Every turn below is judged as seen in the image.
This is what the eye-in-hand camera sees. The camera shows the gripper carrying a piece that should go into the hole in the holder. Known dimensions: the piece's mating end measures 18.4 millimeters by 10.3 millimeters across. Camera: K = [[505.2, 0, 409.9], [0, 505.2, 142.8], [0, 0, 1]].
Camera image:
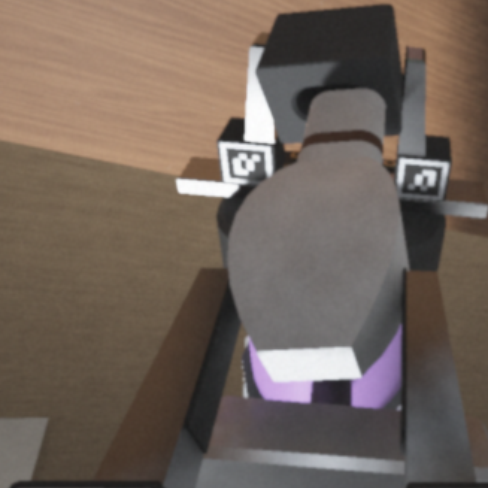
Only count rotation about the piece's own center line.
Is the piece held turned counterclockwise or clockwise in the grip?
Counterclockwise
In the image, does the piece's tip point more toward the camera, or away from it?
Away
